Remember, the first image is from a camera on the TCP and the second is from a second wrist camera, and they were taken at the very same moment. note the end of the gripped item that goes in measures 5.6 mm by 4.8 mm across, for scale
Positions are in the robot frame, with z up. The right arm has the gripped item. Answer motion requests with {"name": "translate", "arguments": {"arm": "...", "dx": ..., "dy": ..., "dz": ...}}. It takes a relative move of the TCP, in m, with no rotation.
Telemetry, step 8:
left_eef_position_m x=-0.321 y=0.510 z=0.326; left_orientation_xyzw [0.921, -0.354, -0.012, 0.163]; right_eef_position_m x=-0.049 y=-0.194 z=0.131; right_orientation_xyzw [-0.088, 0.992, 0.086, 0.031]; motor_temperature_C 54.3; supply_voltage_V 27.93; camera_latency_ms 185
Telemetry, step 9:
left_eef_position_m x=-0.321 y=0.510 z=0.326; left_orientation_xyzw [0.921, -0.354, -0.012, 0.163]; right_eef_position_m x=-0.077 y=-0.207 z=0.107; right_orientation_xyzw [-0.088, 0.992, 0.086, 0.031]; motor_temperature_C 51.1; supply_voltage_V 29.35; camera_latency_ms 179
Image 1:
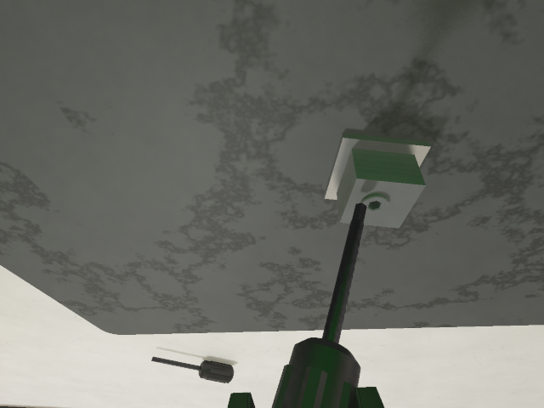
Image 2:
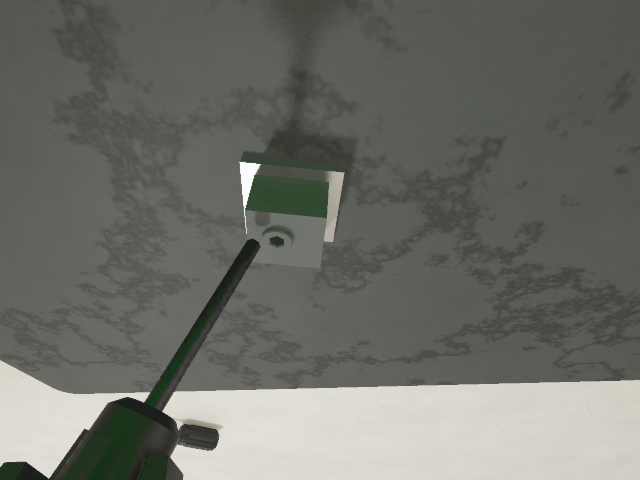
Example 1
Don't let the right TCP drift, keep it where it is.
{"name": "translate", "arguments": {"arm": "right", "dx": 0.000, "dy": 0.000, "dz": 0.000}}
